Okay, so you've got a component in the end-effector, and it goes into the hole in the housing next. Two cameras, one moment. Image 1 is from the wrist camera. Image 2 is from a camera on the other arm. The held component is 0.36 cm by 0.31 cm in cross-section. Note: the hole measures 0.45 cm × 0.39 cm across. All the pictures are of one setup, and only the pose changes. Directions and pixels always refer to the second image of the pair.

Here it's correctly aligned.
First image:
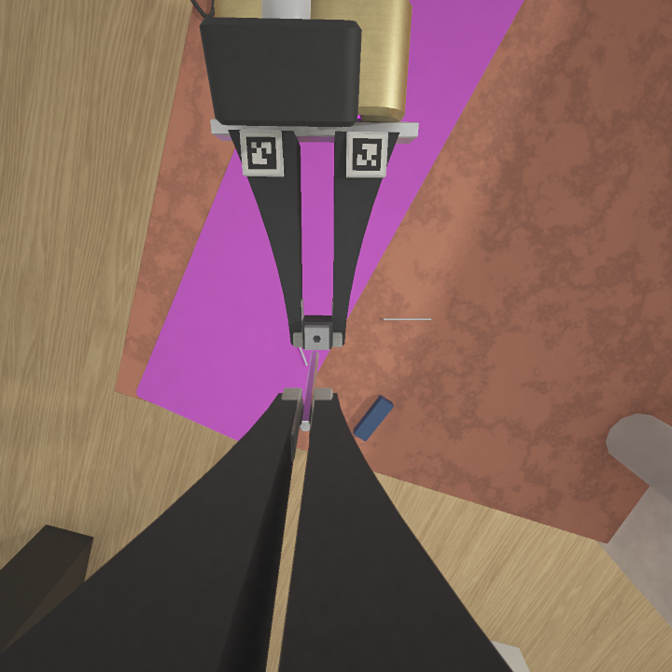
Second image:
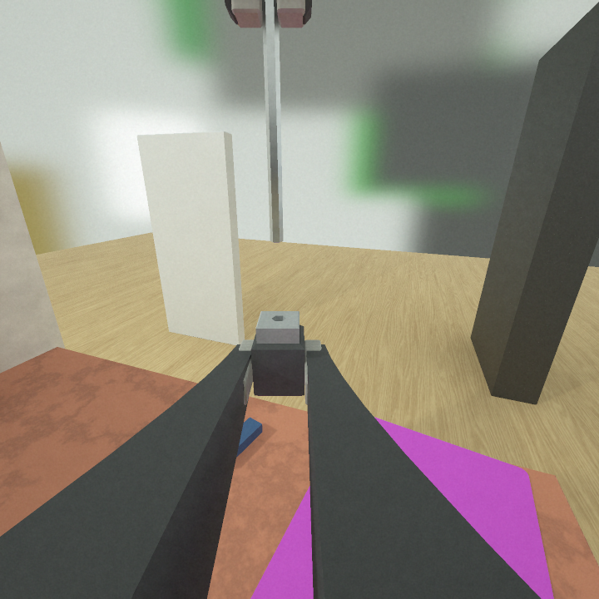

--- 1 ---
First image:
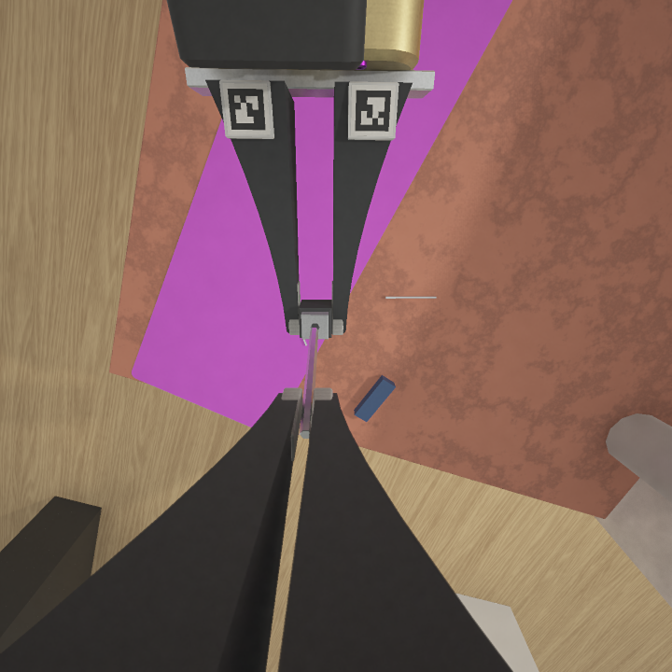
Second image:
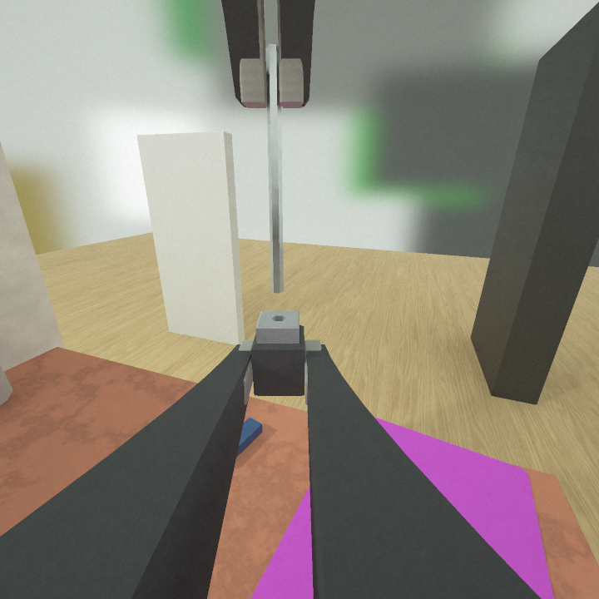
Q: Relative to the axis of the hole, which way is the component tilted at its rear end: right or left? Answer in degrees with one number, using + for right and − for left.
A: 1
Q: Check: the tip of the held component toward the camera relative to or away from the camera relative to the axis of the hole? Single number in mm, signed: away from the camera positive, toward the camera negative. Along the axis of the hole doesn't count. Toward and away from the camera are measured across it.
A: -1.7
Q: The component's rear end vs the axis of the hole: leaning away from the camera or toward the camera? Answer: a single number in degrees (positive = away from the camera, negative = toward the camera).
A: 9
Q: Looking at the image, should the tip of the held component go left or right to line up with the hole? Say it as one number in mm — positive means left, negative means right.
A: -0.3
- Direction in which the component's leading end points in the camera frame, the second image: [0.00, 0.98, 0.22]

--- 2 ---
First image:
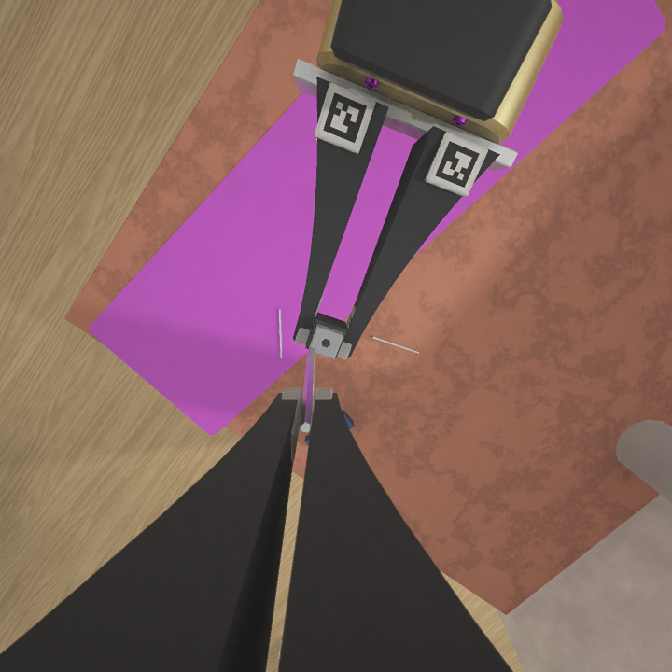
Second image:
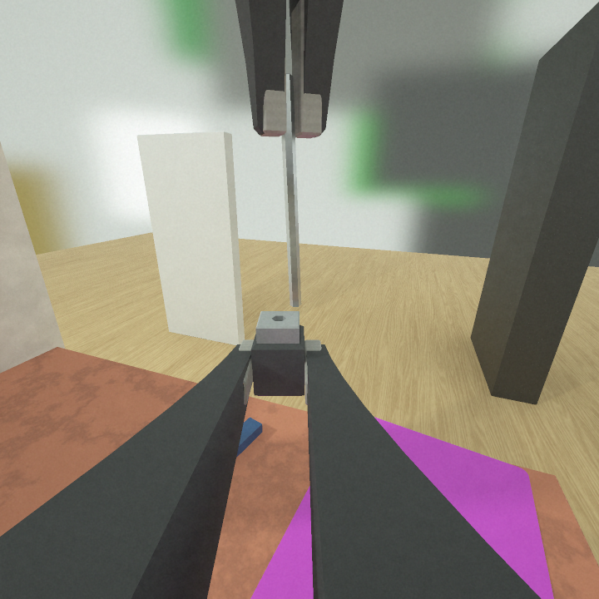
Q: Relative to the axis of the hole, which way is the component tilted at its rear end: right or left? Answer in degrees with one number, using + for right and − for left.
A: -2
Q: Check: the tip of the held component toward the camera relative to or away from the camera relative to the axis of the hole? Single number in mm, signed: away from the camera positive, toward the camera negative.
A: 4.5
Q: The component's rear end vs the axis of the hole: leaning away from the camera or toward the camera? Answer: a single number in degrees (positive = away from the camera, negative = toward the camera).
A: 1
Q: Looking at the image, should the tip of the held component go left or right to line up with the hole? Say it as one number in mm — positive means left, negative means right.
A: 5.3
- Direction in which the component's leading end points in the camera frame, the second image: [0.04, 0.94, 0.35]

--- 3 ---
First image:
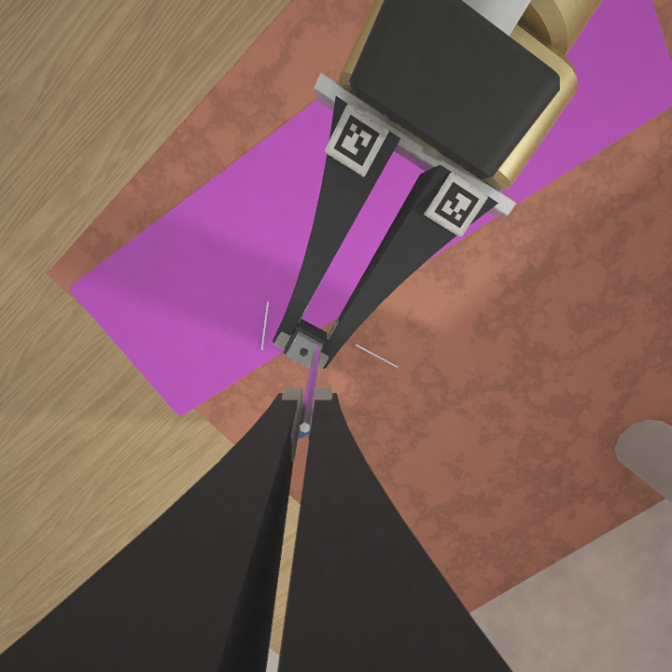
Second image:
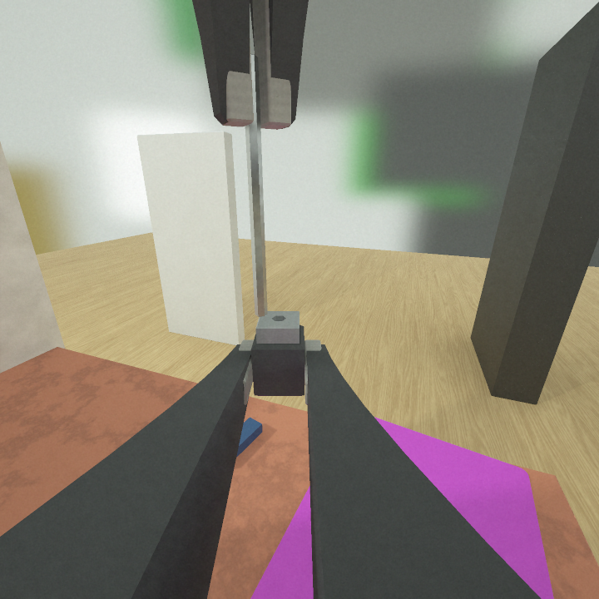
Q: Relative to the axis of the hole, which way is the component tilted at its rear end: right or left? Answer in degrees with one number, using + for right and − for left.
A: 0
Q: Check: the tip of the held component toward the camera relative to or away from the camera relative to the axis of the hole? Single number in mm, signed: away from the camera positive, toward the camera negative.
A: -4.0
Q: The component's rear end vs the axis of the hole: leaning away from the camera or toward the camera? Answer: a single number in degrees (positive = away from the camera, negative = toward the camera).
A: 1
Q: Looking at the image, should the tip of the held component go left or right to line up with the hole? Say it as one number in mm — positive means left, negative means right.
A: -5.1
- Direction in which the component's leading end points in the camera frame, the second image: [0.00, 0.94, 0.35]

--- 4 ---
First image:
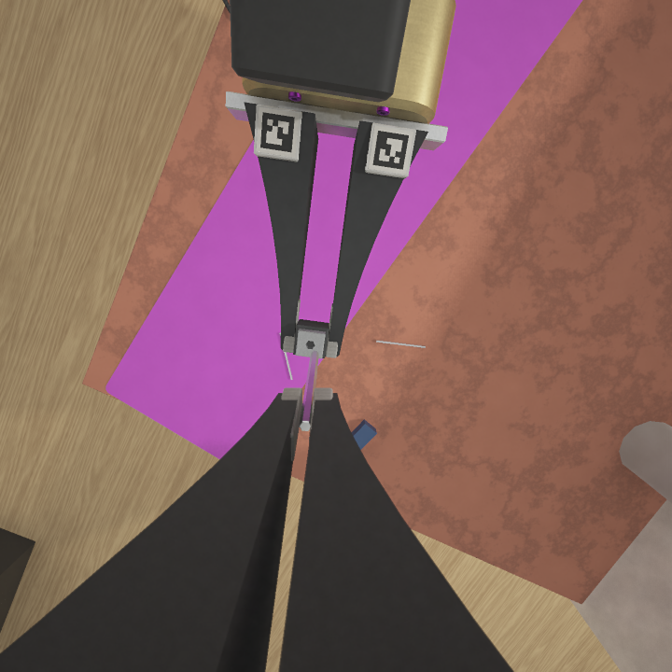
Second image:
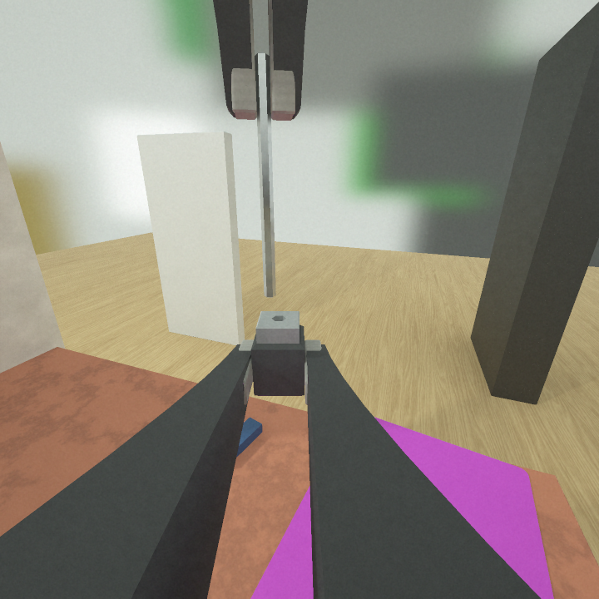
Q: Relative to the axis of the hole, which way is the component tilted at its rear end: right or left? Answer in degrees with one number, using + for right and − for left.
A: 0
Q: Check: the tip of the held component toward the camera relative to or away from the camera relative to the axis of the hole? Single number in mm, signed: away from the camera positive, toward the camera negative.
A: 2.4
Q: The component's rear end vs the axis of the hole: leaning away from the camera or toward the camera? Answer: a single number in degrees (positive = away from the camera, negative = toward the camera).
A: 4
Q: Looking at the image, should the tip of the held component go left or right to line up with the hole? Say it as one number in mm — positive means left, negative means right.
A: -2.5
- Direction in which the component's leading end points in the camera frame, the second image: [0.00, 0.95, 0.31]

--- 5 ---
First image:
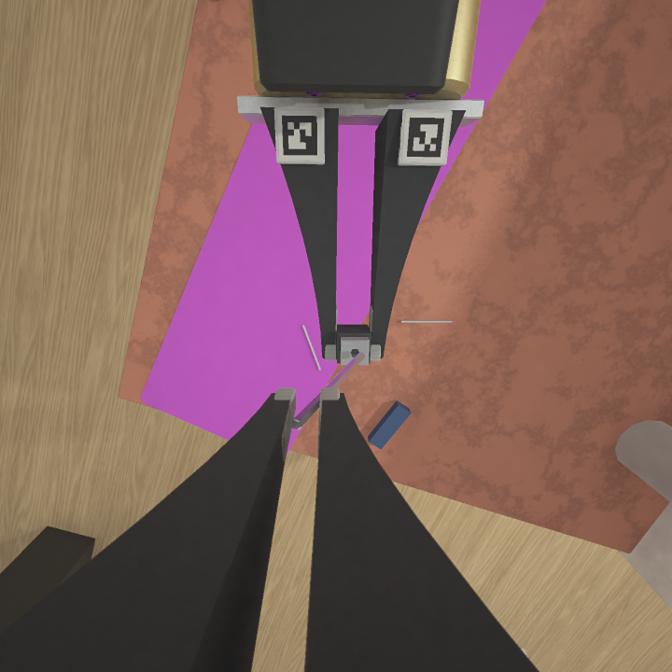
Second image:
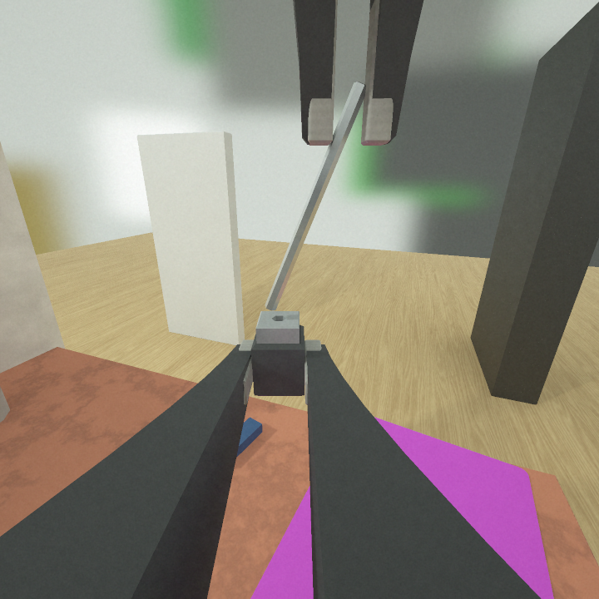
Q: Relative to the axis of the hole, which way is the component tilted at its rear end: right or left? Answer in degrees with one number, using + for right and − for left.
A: 22
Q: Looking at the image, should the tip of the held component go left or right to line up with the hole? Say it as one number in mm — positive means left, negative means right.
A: -2.6
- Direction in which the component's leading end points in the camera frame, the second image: [-0.38, 0.86, 0.34]
